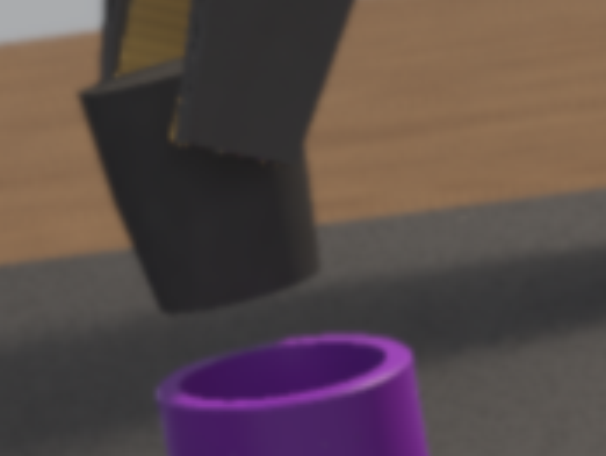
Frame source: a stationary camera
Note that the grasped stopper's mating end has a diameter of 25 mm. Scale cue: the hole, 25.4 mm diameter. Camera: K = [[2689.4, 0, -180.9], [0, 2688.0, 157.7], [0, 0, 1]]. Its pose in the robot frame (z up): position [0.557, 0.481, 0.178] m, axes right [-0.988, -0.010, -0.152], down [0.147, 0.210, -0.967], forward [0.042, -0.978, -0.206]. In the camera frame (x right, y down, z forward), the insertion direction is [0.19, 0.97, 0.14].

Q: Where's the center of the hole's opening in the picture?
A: [282, 370]
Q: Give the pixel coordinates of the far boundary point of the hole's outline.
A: [277, 346]
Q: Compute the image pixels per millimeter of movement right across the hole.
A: 8.3
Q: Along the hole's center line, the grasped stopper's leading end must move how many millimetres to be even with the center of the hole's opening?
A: 7.4 mm
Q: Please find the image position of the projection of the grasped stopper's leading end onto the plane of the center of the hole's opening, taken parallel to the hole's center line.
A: [249, 345]
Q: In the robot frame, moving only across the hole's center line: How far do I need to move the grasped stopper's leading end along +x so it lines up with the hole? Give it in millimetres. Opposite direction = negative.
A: -1.8
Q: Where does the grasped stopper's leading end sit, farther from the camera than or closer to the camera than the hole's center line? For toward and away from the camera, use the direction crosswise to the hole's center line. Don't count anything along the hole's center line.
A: Farther
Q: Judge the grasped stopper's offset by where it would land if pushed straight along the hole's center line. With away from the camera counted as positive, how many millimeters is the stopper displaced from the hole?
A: 15.4 mm
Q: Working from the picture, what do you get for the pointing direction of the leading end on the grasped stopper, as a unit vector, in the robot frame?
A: [-0.13, 0.13, -0.98]
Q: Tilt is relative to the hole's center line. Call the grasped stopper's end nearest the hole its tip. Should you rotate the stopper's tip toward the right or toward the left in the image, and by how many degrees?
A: Toward the left, 5°
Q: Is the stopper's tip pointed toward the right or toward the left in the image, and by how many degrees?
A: Toward the right, 5°
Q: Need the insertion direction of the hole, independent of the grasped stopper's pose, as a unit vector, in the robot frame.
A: [-0.04, 0.07, -1.00]
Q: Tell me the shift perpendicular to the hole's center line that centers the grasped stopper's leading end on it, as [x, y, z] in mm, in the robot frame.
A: [-1.8, 15.6, 1.1]
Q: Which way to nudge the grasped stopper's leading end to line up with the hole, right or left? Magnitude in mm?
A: 3.4 mm right
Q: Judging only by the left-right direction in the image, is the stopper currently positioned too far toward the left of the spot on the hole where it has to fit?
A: Yes
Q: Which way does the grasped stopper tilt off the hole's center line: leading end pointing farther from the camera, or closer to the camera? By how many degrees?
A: 3° closer
